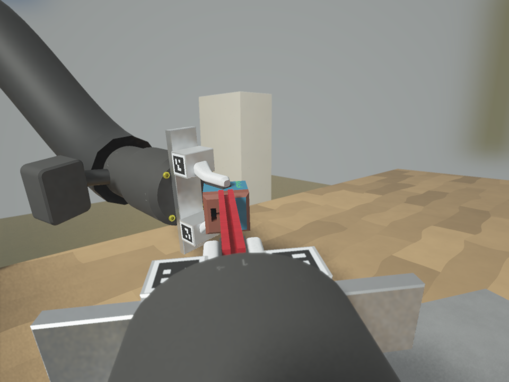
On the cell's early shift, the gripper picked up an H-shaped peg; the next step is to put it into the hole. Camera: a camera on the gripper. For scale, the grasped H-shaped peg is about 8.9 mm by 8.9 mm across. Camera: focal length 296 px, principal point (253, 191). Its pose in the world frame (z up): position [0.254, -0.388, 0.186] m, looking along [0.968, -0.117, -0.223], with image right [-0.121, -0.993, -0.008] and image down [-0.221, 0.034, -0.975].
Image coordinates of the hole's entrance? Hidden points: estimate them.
(218, 214)

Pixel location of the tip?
(225, 196)

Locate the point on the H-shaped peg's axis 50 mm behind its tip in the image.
(231, 235)

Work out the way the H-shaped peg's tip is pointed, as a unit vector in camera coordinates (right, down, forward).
[-0.13, -0.32, 0.94]

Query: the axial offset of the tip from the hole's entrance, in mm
4 mm

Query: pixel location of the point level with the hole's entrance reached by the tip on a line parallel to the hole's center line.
(225, 194)

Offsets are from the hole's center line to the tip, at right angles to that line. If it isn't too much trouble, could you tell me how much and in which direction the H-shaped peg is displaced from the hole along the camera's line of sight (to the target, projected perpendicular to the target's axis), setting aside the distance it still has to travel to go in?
13 mm toward the camera

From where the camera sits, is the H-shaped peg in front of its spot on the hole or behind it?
in front

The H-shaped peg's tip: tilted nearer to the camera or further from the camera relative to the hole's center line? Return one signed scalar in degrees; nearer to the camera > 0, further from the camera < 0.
0

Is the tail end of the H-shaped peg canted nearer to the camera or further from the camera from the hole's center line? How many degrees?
0 degrees

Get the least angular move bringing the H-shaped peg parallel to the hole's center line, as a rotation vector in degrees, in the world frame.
[0, 0, -1]

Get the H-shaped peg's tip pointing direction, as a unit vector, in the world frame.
[0.99, 0.01, 0.11]

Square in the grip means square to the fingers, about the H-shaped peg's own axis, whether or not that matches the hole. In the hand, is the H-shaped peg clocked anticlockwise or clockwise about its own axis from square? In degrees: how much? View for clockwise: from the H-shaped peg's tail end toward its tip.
0 degrees

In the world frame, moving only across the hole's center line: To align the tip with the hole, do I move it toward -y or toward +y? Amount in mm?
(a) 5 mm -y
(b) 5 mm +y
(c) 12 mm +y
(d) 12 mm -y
b
